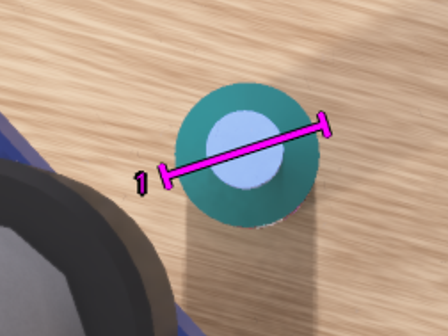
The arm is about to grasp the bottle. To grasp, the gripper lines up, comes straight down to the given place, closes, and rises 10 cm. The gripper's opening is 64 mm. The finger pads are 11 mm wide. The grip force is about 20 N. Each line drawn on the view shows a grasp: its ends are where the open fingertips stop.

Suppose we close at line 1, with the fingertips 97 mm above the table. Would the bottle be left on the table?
No
